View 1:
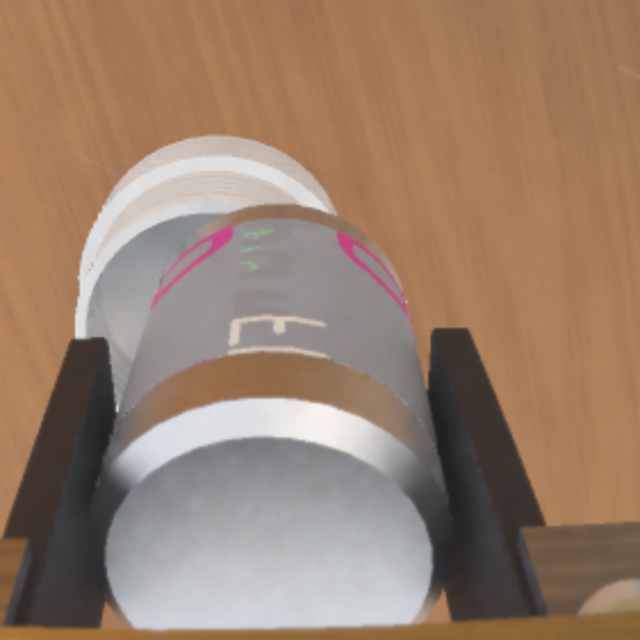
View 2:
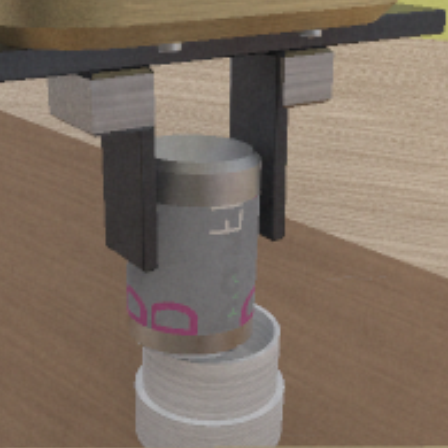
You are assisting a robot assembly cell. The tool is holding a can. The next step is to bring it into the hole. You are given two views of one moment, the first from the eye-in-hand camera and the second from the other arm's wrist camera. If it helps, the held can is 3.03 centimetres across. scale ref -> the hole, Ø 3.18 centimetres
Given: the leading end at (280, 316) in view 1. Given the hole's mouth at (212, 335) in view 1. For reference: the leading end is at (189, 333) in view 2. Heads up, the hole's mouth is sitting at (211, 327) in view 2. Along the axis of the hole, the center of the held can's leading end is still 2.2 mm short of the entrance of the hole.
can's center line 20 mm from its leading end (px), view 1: (276, 403)
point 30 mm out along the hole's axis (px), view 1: (201, 459)
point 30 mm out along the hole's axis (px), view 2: (215, 217)
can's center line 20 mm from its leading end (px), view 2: (191, 256)
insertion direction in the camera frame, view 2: [-0.03, 0.92, 0.40]
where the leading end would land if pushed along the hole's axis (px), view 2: (189, 341)
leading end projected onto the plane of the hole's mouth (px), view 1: (279, 310)
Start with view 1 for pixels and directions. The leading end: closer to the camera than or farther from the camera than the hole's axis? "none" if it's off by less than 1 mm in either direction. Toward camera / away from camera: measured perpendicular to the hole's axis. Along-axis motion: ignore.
closer
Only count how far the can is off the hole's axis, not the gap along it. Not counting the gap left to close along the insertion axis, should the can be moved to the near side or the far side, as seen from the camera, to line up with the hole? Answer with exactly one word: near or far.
far
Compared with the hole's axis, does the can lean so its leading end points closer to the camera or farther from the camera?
closer
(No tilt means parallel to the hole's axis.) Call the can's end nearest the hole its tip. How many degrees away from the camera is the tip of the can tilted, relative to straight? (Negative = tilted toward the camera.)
-4°
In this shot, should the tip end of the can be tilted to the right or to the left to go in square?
It should be tilted to the left.
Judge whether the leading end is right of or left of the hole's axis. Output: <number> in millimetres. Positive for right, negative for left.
8
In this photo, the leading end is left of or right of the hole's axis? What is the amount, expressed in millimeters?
8 mm right
